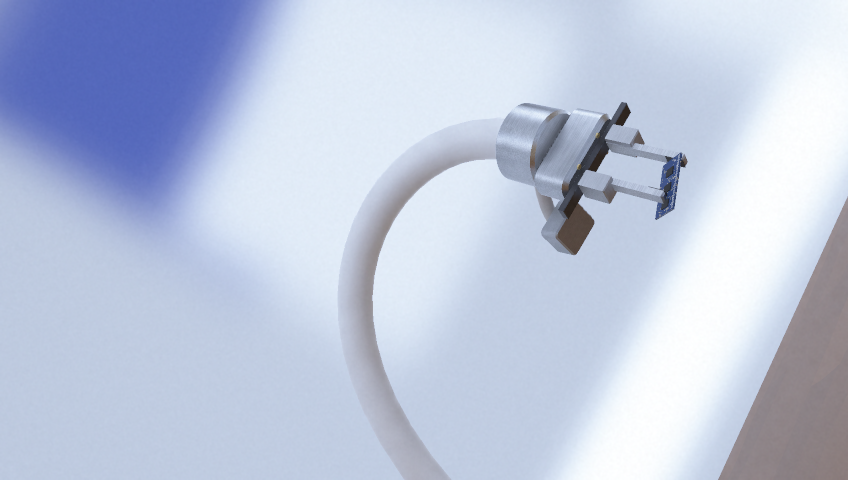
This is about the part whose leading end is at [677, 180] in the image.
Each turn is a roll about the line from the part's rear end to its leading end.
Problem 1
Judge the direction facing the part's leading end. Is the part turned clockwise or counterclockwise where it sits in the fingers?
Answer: counterclockwise
